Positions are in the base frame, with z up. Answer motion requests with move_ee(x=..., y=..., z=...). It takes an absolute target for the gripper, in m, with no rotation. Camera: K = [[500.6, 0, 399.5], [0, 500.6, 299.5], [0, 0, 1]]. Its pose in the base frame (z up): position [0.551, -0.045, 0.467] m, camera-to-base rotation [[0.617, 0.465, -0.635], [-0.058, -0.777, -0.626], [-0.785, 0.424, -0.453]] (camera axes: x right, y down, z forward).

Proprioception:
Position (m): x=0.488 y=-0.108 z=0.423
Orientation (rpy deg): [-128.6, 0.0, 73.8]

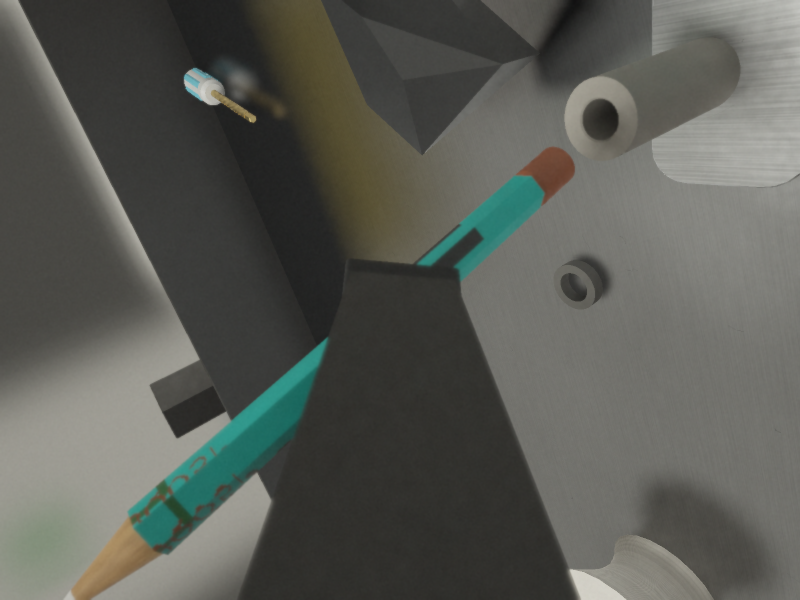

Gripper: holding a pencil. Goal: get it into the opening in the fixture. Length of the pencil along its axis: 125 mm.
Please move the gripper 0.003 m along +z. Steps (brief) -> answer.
Now at x=0.488 y=-0.108 z=0.423
Move by x=0.000 y=0.000 z=0.003
x: 0.488 + 0.000 = 0.488
y: -0.108 + 0.000 = -0.108
z: 0.423 + 0.003 = 0.426
Answer: move_ee(x=0.488, y=-0.108, z=0.426)
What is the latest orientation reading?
[-128.6, 0.0, 73.8]
